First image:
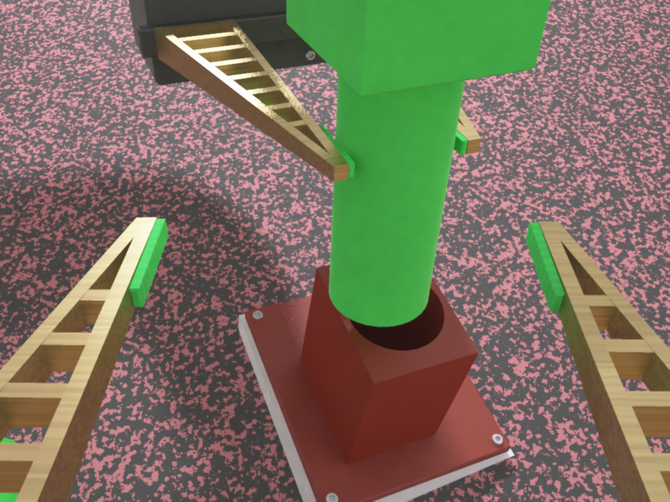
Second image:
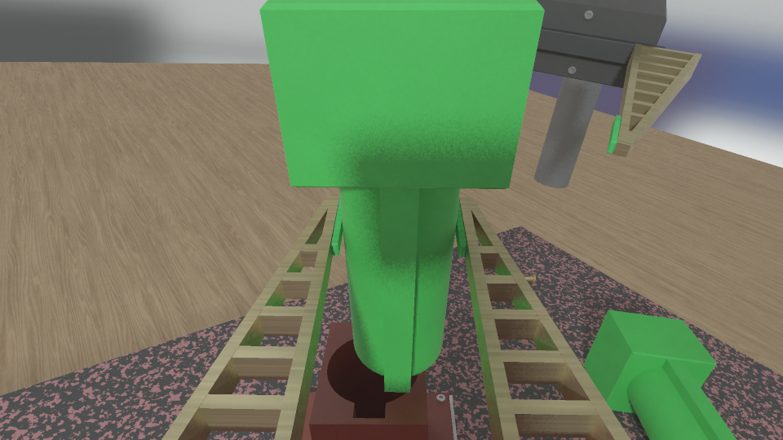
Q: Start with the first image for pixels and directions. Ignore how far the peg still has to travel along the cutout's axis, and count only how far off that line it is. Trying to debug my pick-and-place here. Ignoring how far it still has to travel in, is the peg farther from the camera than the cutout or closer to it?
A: Closer

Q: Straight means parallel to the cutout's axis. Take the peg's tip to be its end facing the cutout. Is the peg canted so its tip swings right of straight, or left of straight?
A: Right

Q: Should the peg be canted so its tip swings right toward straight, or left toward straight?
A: Left

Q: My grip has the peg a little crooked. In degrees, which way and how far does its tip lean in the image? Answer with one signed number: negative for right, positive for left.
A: -8°

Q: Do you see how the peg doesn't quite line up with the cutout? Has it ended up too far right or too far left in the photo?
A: It's ended up too far left.

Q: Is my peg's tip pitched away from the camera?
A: No.

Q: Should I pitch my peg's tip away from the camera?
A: Yes.

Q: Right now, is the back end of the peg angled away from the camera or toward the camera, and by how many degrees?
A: Away from the camera, 7 degrees
